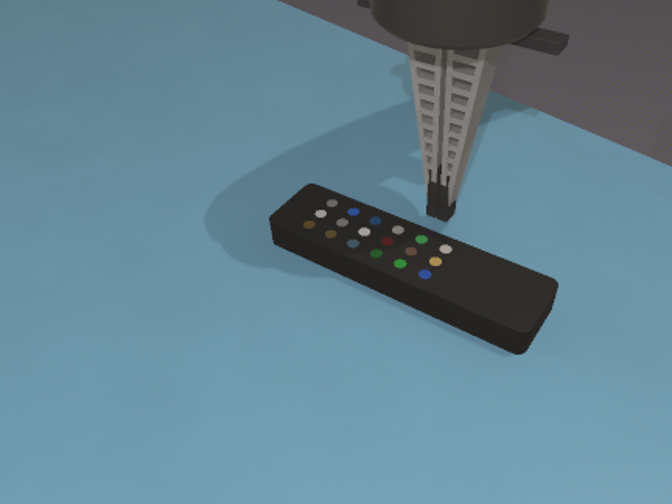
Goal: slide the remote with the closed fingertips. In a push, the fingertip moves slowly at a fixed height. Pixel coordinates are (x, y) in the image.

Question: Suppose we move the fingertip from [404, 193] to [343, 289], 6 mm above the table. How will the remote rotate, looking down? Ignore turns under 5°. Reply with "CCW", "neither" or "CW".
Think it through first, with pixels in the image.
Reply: In the image, it goes mostly down.
The center of mass is at [404, 260].
The push's line passes left of the center of mass.
Pushing down, left of the center of mass, turns it counterclockwise.
Answer: CCW
